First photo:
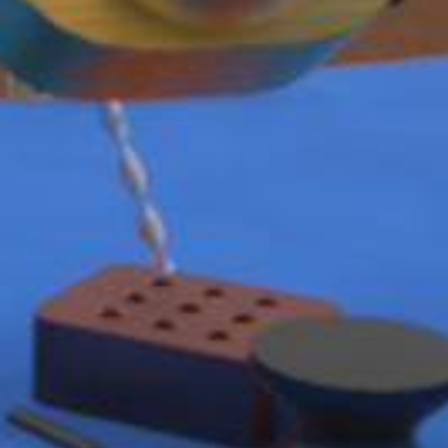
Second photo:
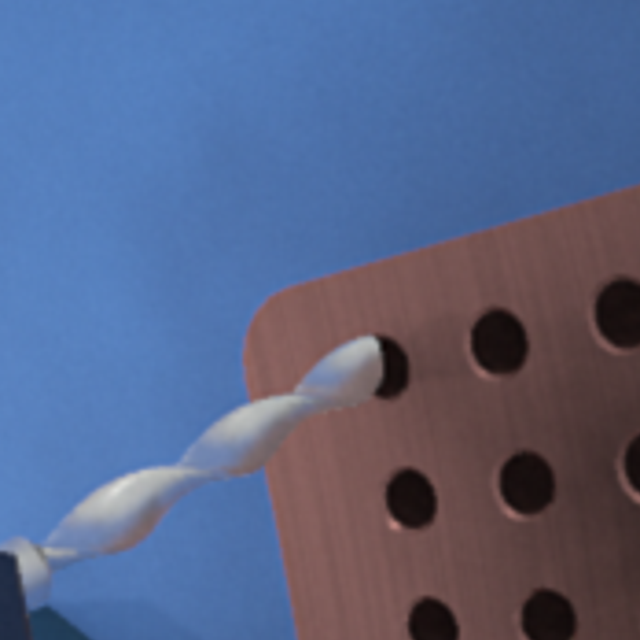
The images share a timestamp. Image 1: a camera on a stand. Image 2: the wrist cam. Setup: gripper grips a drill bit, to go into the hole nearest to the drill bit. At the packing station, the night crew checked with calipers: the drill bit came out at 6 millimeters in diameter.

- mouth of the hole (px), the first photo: (161, 282)
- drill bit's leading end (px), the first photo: (165, 273)
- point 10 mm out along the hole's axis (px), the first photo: (162, 243)
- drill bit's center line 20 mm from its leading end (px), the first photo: (139, 200)
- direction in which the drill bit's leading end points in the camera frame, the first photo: [0.34, 0.89, 0.30]
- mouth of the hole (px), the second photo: (380, 369)
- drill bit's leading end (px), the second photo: (372, 361)
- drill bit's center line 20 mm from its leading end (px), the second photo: (232, 449)
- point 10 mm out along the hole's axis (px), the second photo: (329, 385)
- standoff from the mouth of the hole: 2.0 mm
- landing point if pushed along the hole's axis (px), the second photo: (382, 359)
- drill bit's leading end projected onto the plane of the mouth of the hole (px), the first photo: (164, 281)
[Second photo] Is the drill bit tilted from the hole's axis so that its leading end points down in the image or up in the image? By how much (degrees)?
12° up
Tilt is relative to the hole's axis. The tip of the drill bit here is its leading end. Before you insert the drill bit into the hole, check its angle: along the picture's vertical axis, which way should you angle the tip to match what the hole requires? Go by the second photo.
Down
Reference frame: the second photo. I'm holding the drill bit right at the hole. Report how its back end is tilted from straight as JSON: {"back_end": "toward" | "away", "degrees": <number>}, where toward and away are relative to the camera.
{"back_end": "away", "degrees": 17}
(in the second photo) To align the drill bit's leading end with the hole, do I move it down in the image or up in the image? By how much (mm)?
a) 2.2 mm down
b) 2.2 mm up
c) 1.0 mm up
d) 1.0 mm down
d
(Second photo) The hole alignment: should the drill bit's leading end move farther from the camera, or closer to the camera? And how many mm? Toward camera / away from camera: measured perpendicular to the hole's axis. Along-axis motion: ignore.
0.5 mm farther
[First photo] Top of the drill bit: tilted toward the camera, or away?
Toward
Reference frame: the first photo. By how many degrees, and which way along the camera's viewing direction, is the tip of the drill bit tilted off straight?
5° away from the camera
